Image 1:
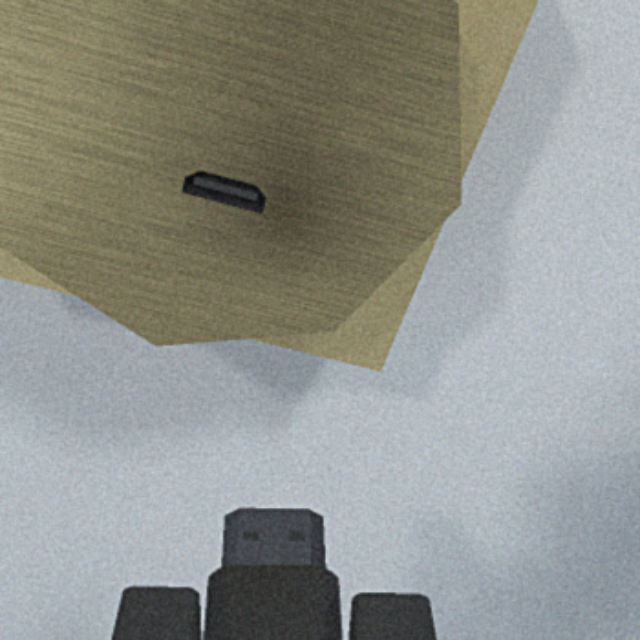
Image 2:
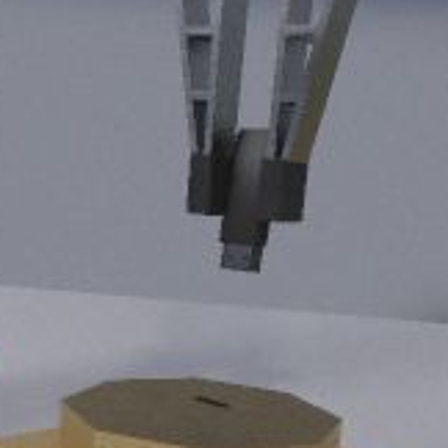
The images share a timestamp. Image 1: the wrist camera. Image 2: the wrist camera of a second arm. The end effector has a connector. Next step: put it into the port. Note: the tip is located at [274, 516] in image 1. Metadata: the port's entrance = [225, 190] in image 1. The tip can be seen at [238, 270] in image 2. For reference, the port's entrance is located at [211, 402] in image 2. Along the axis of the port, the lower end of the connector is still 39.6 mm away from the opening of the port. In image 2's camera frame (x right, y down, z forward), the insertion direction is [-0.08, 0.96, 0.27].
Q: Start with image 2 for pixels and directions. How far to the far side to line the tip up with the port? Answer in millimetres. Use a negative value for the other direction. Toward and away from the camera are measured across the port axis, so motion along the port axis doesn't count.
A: -33.8
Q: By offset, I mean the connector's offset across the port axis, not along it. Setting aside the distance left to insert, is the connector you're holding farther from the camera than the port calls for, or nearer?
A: Farther
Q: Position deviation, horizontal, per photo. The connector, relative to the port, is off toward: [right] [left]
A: Right
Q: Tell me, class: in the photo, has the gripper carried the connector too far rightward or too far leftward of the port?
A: It has carried it too far rightward.
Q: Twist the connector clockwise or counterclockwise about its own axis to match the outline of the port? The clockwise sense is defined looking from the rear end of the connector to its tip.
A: Clockwise
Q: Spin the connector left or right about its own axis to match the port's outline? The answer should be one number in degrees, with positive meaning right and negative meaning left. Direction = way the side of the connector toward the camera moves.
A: -15
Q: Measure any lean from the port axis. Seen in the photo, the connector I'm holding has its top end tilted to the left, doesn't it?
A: No
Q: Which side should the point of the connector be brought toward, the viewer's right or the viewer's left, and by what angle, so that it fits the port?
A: The viewer's right, 4°
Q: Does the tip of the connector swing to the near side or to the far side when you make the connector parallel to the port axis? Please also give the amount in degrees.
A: Far side, 10 degrees
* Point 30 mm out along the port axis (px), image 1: [206, 280]
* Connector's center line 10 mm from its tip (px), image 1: [273, 586]
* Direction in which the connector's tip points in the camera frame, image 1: [0.00, -0.58, 0.81]
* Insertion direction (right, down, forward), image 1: [0.02, -0.42, 0.91]
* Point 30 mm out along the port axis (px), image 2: [219, 310]
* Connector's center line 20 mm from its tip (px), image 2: [247, 212]
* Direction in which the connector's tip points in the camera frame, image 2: [-0.15, 0.98, 0.09]
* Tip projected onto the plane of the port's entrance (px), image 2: [228, 380]
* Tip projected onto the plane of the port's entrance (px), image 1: [279, 349]
